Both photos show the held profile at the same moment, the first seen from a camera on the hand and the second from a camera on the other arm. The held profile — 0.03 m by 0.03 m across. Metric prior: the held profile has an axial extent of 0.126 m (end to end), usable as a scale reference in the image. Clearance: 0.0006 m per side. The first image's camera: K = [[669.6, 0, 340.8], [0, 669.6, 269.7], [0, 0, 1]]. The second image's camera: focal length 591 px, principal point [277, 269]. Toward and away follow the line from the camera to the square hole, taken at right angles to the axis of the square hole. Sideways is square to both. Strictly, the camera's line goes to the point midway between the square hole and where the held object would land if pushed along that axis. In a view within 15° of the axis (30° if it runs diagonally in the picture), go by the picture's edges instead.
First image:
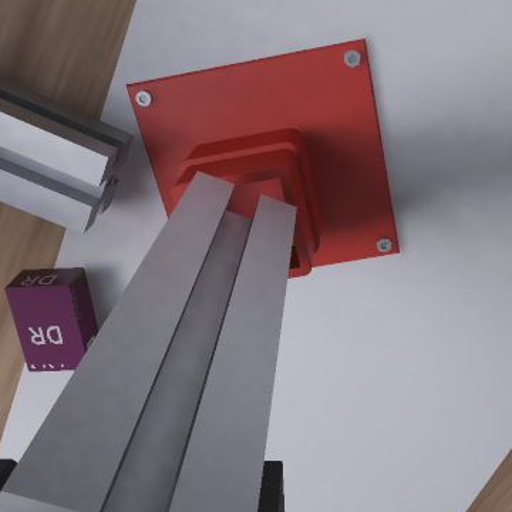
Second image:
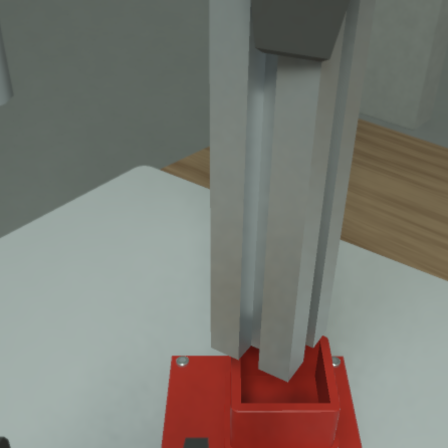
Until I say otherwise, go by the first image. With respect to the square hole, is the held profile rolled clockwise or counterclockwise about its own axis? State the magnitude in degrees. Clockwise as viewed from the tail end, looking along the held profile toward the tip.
Clockwise, 32.1°

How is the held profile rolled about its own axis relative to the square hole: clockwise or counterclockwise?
Clockwise

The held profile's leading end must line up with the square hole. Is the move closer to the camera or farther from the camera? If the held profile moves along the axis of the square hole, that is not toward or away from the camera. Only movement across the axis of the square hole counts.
Farther

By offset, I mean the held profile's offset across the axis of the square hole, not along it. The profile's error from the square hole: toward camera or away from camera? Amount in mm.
Toward camera, 5 mm.

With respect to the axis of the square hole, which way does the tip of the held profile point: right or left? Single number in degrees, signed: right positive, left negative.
-0.9

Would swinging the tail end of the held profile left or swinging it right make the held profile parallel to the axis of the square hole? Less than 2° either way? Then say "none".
none

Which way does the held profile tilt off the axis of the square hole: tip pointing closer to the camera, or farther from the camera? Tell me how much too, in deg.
Farther, 0.6°

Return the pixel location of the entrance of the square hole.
[242, 232]

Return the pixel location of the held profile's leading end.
[232, 234]

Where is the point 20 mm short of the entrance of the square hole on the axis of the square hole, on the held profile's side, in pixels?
[233, 257]

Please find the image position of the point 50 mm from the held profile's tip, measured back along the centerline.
[203, 316]

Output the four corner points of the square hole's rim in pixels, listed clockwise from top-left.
[182, 195], [279, 177], [300, 267], [208, 282]

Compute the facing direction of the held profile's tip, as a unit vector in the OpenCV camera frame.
[-0.02, -0.42, 0.91]

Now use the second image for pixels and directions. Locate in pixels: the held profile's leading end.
[270, 338]

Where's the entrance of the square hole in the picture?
[283, 370]

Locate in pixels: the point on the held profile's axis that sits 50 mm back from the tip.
[279, 216]

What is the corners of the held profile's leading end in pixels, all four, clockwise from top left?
[255, 301], [326, 329], [287, 382], [210, 347]

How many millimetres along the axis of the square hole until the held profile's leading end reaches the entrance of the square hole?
16 mm

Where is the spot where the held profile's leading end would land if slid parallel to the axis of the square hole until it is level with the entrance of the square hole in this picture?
[267, 369]

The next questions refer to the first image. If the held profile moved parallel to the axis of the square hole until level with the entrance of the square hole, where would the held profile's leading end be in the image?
[239, 215]

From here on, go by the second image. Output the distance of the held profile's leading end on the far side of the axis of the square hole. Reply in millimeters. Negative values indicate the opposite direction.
0
